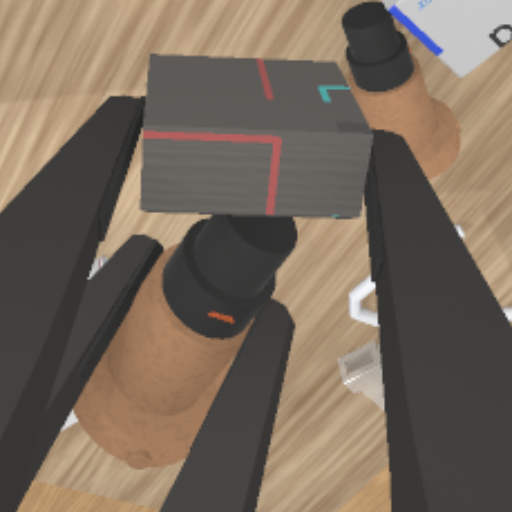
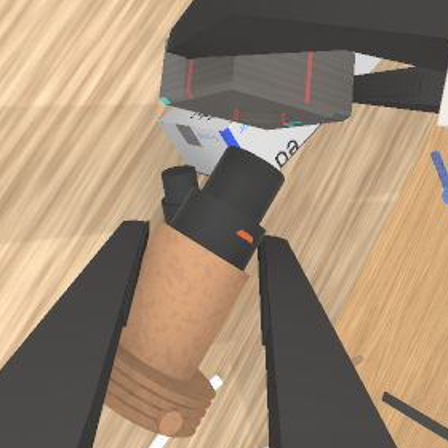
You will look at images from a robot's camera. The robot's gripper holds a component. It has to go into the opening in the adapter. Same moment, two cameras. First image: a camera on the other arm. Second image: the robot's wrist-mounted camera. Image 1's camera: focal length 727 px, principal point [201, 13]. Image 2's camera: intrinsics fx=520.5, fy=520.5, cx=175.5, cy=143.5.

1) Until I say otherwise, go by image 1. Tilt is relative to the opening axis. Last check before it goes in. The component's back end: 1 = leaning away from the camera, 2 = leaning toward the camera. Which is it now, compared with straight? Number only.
1

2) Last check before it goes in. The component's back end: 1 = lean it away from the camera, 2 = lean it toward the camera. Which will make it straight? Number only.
2

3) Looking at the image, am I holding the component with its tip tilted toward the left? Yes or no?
No

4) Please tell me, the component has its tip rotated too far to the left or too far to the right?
Too far to the right.

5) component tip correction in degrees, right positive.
-23

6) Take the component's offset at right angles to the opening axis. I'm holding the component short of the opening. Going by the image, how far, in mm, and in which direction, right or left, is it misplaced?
1.4 mm, right

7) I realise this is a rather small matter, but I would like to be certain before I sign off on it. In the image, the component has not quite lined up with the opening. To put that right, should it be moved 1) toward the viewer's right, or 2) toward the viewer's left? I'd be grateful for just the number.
2

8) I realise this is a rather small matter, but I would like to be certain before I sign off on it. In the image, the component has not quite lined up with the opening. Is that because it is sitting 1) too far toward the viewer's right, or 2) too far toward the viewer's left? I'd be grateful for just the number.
1
